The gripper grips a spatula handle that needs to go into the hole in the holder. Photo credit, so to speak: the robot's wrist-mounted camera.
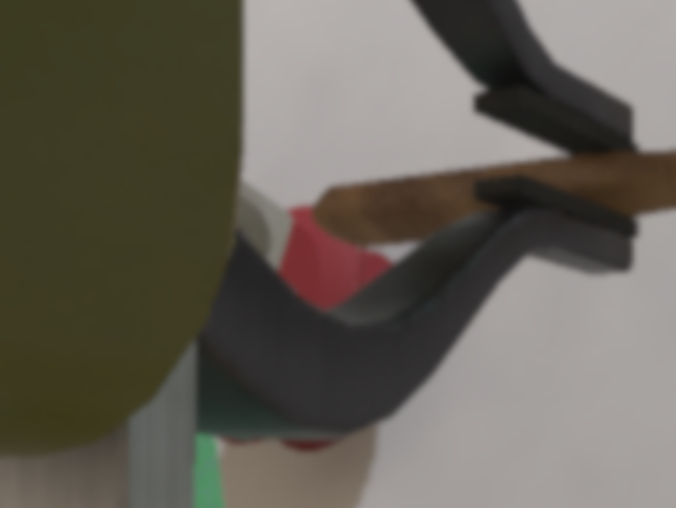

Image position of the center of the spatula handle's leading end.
[327, 219]
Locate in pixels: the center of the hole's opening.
[230, 227]
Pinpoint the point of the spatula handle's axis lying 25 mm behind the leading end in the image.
[472, 203]
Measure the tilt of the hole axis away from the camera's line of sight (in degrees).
42
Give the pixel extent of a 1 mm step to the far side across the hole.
5.6
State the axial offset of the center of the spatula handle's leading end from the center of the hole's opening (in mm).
16.0
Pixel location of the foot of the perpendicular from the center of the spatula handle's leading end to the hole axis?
[314, 217]
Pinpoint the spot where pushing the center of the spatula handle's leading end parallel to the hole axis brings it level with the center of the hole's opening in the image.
[243, 229]
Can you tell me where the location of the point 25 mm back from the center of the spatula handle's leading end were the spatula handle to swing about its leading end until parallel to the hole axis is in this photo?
[472, 203]
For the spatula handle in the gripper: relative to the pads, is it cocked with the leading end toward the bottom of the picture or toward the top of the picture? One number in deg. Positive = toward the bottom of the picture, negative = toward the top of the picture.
0
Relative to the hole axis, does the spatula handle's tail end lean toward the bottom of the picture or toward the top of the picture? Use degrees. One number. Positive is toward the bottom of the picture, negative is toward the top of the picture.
0
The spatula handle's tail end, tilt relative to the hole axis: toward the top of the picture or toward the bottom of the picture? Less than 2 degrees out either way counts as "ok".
ok
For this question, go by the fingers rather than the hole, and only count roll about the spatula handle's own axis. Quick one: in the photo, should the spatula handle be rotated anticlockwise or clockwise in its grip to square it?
It should be rotated anticlockwise in its grip.
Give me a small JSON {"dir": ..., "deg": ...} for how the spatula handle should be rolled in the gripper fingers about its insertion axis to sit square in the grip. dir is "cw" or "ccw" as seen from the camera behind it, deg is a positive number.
{"dir": "ccw", "deg": 22}
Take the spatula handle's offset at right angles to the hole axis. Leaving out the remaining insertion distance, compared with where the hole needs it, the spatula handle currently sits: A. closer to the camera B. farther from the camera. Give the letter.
B
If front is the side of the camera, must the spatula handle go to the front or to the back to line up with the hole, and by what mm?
To the front, 2.3 mm.
